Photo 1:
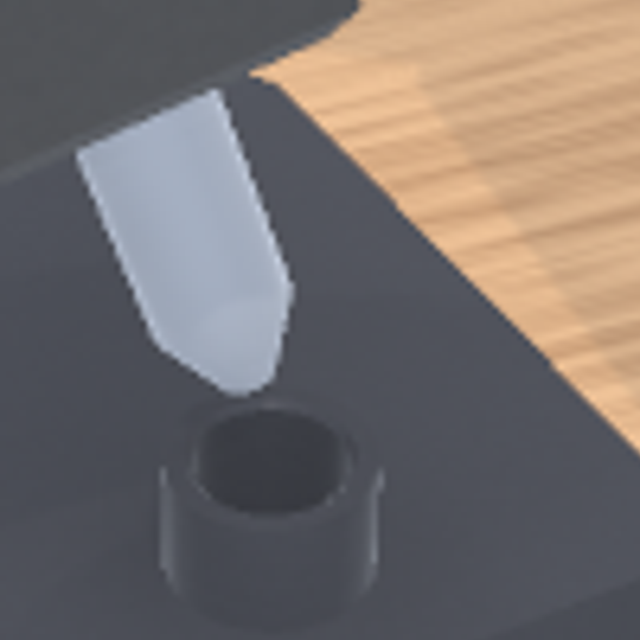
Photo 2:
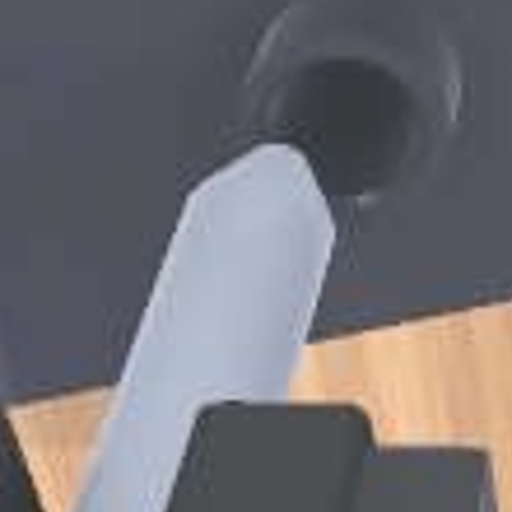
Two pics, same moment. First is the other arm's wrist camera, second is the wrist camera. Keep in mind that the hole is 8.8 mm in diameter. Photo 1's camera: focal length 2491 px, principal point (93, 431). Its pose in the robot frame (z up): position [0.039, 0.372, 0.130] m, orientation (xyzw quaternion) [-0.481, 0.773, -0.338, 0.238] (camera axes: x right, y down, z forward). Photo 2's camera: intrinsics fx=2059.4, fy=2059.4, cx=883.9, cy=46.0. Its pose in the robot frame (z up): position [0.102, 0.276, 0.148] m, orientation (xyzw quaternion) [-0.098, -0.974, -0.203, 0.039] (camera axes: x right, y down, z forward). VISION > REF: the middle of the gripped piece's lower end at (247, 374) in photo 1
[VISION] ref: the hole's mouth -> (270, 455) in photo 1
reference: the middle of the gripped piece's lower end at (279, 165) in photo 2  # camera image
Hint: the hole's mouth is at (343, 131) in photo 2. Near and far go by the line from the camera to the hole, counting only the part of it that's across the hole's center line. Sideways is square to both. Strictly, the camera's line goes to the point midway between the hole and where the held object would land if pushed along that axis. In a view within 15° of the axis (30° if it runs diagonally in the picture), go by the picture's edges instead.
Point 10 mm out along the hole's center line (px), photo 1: (270, 314)
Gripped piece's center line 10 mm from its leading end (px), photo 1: (191, 234)
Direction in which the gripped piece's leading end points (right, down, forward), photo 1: [0.33, 0.73, 0.60]
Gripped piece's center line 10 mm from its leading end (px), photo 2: (237, 294)
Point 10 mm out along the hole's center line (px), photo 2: (320, 211)
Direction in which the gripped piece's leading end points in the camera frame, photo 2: [-0.01, -0.63, 0.78]
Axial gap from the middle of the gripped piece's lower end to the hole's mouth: 3.5 mm
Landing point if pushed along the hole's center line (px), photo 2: (288, 139)
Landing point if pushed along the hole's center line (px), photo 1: (247, 421)
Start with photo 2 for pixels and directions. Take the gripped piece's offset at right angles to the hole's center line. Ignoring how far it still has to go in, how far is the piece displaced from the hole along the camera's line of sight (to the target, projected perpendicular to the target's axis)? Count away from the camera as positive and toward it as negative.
+1.4 mm
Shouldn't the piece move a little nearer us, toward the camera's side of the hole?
Yes
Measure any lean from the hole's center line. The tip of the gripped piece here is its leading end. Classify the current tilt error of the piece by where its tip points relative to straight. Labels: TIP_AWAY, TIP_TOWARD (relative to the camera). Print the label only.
TIP_TOWARD
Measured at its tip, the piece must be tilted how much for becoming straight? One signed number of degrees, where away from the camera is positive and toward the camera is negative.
+17°
